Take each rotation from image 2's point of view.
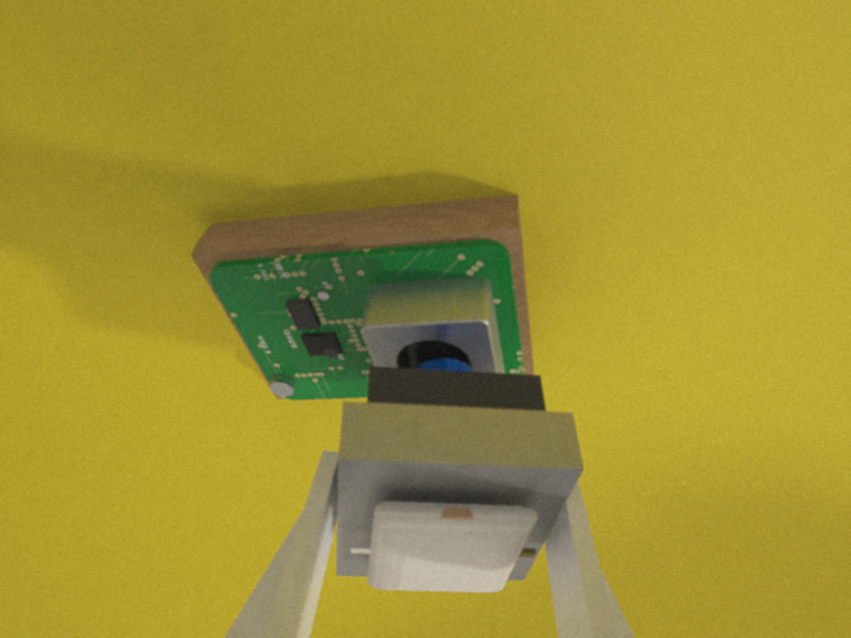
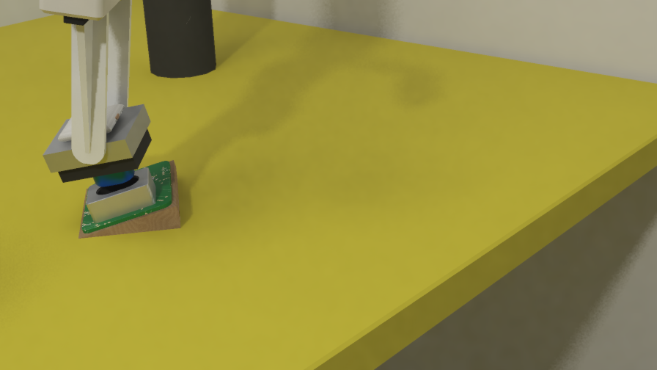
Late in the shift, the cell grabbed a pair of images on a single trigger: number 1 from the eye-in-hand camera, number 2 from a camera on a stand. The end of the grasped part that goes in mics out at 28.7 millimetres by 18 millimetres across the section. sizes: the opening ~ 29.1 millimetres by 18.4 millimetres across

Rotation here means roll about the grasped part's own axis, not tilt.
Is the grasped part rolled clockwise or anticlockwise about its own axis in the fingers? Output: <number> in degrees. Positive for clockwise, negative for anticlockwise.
2
